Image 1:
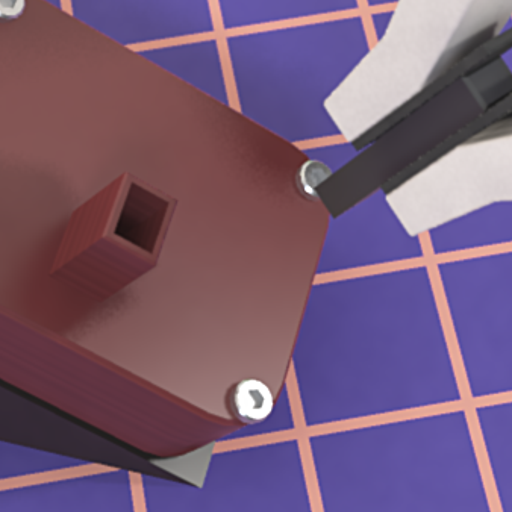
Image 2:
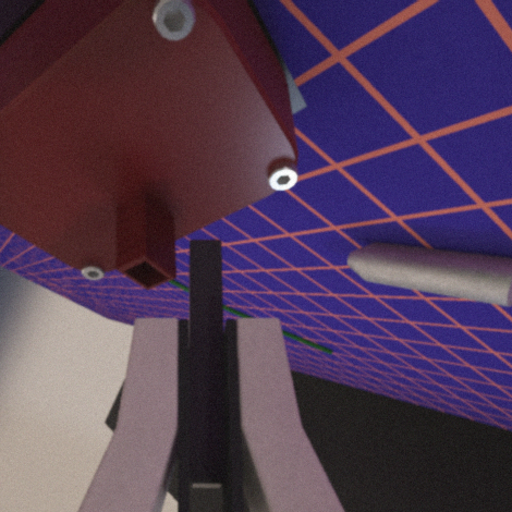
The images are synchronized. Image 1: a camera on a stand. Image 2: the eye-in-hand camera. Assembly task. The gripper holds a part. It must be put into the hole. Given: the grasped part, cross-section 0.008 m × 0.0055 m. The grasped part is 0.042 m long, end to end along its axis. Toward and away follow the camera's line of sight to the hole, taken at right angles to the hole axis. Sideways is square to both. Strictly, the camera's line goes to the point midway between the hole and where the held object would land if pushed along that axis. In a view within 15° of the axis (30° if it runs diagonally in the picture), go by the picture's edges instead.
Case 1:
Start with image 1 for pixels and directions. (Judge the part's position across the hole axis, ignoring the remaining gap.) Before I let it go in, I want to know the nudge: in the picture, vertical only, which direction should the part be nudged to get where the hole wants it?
Up

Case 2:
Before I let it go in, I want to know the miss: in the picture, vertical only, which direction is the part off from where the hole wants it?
Down

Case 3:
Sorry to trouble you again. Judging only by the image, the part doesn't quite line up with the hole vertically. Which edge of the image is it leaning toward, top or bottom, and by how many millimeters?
Bottom, 13 mm

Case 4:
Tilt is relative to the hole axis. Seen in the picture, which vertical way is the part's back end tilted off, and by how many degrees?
Up, 3°

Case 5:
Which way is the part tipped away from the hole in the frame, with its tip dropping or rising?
dropping

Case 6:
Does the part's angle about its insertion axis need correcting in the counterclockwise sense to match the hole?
Yes.

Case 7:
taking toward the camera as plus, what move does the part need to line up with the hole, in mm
+24 mm

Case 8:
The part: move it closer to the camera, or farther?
Closer

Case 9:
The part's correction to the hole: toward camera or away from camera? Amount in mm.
Toward camera, 24 mm.

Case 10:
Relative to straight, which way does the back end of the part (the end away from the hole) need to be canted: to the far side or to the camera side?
Far side
